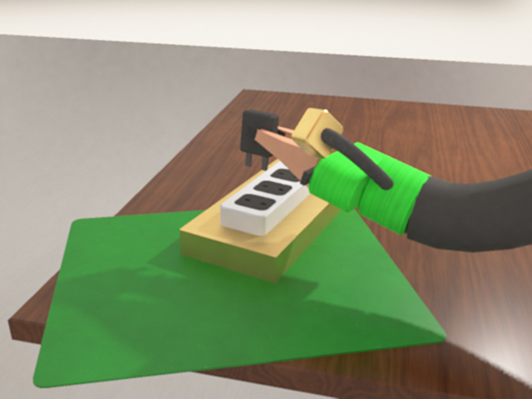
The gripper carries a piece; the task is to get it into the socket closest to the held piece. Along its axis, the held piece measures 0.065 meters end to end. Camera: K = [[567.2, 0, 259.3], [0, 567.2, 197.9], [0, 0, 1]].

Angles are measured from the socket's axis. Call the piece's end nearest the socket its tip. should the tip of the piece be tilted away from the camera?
yes
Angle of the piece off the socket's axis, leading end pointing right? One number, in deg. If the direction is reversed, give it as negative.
-4.2
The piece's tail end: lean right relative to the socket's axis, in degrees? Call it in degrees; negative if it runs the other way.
4.2
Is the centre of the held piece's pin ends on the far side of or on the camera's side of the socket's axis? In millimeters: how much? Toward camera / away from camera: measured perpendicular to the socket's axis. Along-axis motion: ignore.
Can't tell exactly from this view: somewhere between 7 mm to the camera's side and 5 mm to the far side. I'd look again from closer, or from another side.
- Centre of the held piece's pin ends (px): [256, 168]
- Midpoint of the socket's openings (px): [255, 201]
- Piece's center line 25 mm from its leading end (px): [258, 147]
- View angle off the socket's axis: 64.0 deg
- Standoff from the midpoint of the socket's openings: 42 mm
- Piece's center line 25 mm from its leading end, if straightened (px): [256, 147]
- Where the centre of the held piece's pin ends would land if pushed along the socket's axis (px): [255, 201]
